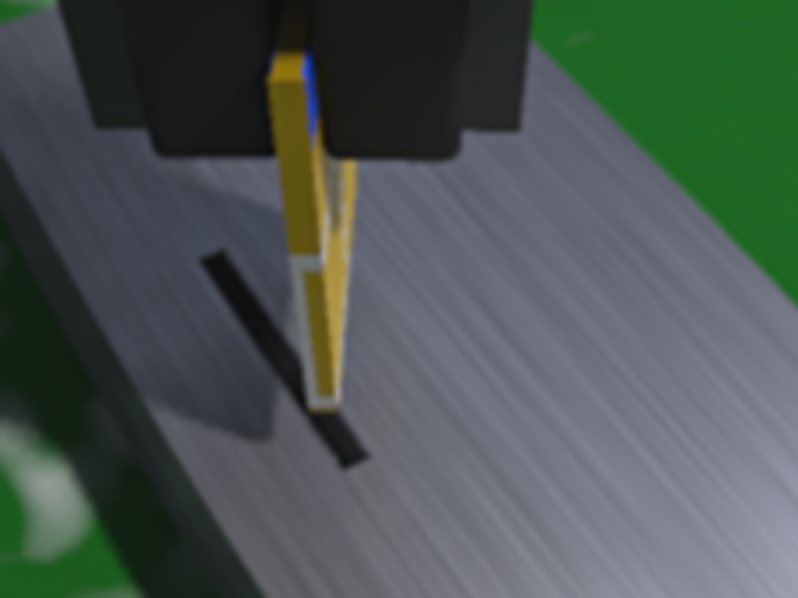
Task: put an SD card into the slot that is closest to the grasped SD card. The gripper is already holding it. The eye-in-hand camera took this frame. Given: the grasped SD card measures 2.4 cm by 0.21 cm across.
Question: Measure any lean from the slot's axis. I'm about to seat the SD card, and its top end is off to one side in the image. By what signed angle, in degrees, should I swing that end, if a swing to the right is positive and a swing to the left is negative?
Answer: 7°
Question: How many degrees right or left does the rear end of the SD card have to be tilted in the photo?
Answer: 7° right.
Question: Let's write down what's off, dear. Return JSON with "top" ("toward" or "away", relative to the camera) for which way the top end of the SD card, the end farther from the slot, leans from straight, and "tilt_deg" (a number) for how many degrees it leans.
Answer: {"top": "away", "tilt_deg": 2}
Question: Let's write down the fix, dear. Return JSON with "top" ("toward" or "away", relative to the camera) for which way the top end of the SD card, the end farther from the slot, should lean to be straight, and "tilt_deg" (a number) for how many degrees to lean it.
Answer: {"top": "toward", "tilt_deg": 2}
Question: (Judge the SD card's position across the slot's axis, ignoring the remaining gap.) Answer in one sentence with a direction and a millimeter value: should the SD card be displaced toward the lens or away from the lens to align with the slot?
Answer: It should be displaced 1 mm toward the lens.
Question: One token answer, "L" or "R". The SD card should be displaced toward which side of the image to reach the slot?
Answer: L
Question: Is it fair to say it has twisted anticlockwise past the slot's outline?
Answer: No
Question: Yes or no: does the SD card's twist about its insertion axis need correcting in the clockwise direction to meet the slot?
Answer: No
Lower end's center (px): (334, 288)
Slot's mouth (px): (279, 353)
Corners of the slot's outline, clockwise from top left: (200, 259), (224, 249), (369, 456), (343, 469)
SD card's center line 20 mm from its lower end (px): (318, 99)
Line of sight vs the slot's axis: 35 degrees
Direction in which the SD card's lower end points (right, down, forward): [-0.01, 0.68, 0.73]
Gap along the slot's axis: 7 mm
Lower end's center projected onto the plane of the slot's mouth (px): (329, 342)
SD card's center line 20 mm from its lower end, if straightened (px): (351, 106)
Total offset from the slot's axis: 4 mm
